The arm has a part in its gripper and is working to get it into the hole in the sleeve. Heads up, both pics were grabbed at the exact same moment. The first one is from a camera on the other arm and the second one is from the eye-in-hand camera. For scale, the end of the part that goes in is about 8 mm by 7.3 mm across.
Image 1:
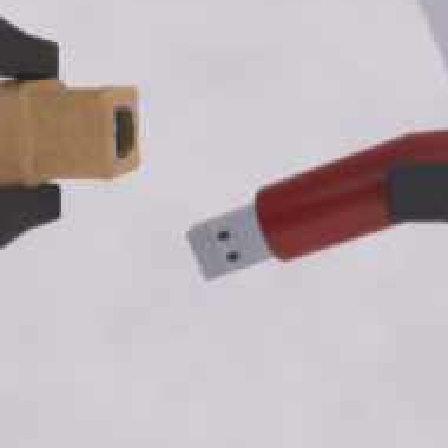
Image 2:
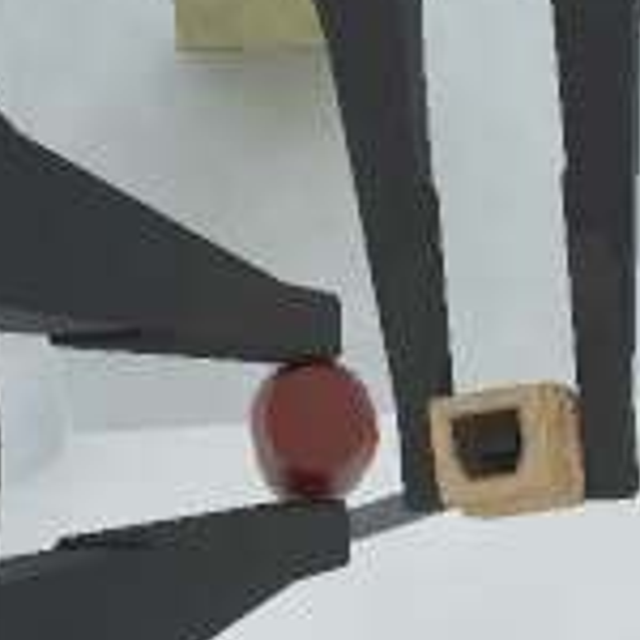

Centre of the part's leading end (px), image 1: (200, 249)
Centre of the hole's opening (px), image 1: (124, 131)
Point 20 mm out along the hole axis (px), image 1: (246, 131)
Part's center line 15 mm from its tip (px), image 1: (288, 218)
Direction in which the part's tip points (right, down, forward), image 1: [-0.87, 0.36, 0.33]
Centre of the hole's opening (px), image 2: (488, 444)
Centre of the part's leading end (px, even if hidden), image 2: (309, 460)
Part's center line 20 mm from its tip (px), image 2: (311, 443)
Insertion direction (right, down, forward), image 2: [0.19, 0.10, 0.98]
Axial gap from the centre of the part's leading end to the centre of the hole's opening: 12 mm
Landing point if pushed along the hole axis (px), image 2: (343, 464)
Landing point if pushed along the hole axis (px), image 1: (127, 245)

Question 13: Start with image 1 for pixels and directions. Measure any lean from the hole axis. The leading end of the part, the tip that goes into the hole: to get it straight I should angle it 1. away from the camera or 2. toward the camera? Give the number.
2

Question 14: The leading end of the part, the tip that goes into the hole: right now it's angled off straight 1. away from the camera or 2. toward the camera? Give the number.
1

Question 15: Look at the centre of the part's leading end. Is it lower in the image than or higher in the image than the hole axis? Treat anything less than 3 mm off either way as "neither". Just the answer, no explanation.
Lower

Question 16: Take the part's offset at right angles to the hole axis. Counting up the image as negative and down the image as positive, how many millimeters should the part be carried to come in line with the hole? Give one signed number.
-18 mm

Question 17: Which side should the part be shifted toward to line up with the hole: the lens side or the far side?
the lens side

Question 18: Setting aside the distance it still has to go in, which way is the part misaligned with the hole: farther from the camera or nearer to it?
Farther
